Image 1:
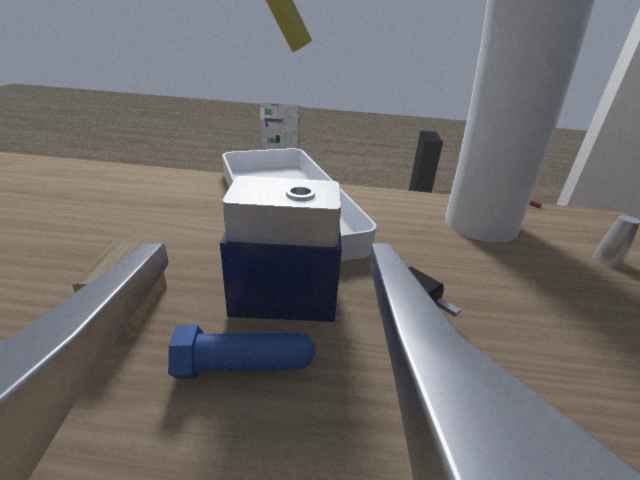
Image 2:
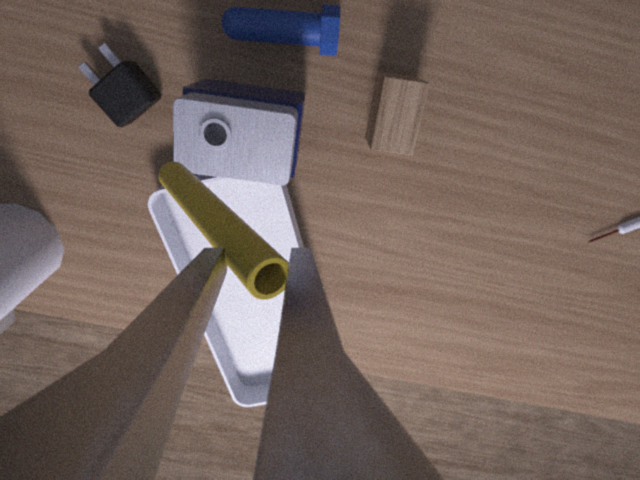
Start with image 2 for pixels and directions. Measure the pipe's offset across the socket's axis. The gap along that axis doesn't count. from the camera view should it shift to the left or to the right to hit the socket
to the left

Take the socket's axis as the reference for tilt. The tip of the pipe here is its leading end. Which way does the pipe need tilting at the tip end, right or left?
Right
